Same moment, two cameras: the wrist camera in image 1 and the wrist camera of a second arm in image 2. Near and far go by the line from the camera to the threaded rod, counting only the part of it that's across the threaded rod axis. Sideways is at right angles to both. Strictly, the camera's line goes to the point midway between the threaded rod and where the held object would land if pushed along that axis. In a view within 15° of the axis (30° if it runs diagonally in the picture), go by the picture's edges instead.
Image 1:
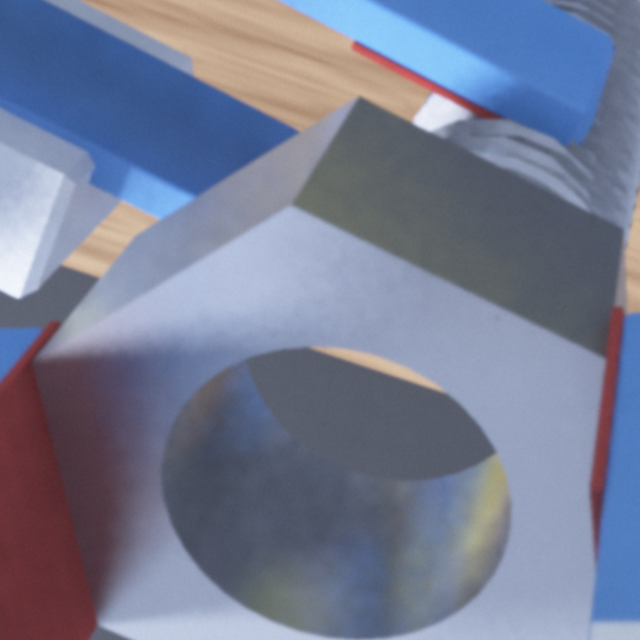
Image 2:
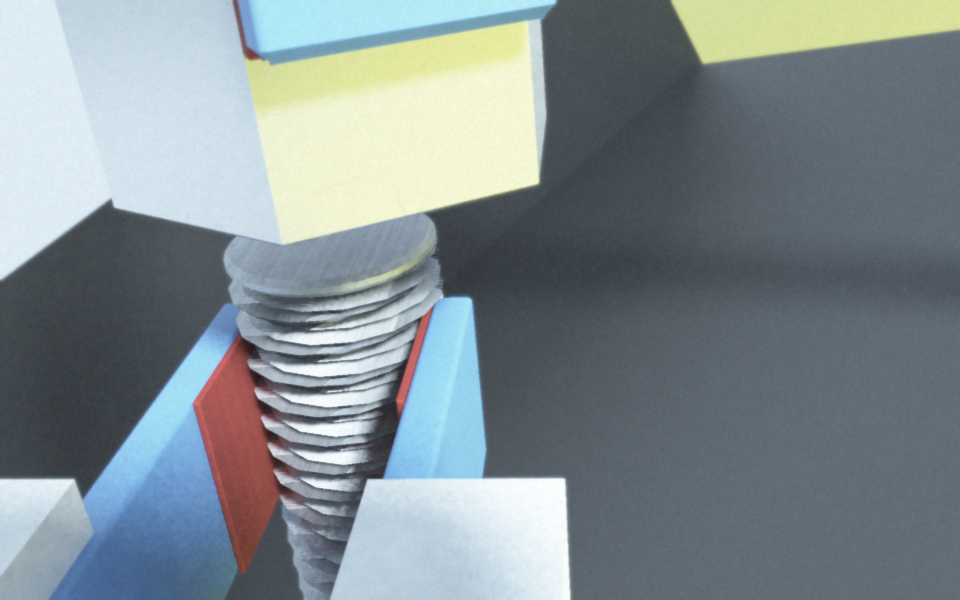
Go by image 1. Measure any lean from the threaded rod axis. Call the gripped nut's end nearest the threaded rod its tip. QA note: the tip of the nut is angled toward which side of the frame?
Left
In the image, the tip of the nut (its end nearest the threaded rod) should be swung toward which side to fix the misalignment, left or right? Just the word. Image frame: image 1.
right
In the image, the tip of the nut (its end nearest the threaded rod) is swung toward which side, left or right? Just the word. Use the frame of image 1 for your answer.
left
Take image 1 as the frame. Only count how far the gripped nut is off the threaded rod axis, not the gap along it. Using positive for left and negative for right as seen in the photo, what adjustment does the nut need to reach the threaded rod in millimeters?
-4.4 mm
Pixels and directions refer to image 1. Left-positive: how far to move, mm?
-4.4 mm
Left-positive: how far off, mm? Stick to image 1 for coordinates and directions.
4.4 mm
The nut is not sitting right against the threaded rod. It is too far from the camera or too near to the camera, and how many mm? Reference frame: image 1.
Too far from the camera, by 4.2 mm.
